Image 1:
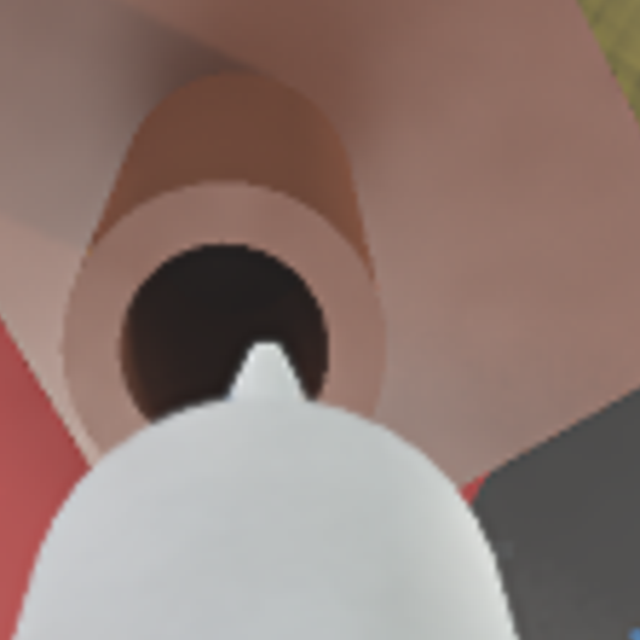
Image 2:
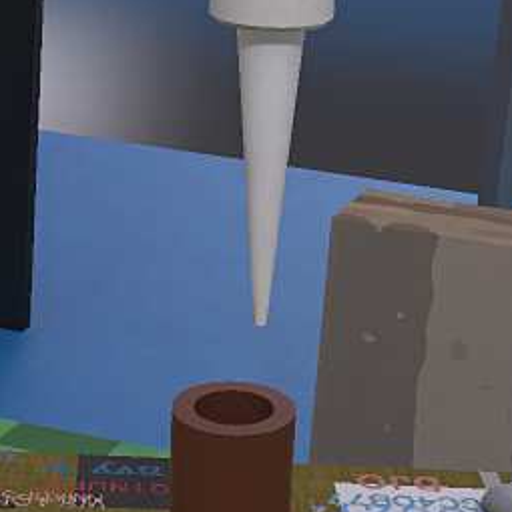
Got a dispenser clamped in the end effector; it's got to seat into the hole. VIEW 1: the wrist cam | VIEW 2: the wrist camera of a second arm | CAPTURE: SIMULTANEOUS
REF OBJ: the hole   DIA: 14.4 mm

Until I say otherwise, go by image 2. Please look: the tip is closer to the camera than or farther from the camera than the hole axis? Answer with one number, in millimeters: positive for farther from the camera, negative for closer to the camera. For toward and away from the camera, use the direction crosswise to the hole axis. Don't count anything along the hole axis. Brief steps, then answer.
Tip at (260, 323), hole at (234, 407)
Gap along the axis ≈ 16.9 mm
Pushed straight in, it lands at (255, 410)
Its miss has a component of 1.9 px closer to the camera
Scale that way ≈ 2.44 px/mm
Offset = 1.9 / 2.44 = 0.8 mm
Final answer: -0.8
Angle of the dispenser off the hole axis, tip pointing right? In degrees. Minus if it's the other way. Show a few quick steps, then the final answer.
Tip at (260, 323)
50 mm back along its center line: (270, 41)
If it were straight, that would be at (273, 41)
The difference has a component of 2.9 px left
At about 6.14 px/mm, that's 2.9 / 6.14 = 0.5 mm
Its tail end leans asin(0.5 / 50) = 1° that way, so its tip points right
Final answer: 1
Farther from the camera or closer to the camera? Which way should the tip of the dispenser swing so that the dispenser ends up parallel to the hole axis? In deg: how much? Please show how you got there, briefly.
If it were straight, the dispenser would be seen about 67° from end-on
It's seen about 67° from end-on
Its tail end leans 67 - 67 = 0°
Final answer: 0°
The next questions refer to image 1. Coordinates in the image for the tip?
(266, 360)
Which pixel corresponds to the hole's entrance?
(224, 351)
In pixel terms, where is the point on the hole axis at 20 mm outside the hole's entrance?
(219, 415)
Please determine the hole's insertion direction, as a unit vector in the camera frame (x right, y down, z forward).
[-0.01, -0.38, 0.92]
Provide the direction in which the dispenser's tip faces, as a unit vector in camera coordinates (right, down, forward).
[-0.01, -0.39, 0.92]
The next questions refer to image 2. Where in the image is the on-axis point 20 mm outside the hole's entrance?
(238, 303)
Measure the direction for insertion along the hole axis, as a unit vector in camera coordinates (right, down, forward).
[-0.05, 0.93, 0.36]
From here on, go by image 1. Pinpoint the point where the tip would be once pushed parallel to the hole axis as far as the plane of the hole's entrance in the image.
(266, 310)
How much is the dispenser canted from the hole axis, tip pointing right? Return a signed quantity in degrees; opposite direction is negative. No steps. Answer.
0
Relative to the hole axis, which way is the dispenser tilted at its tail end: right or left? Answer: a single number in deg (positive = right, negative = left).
0
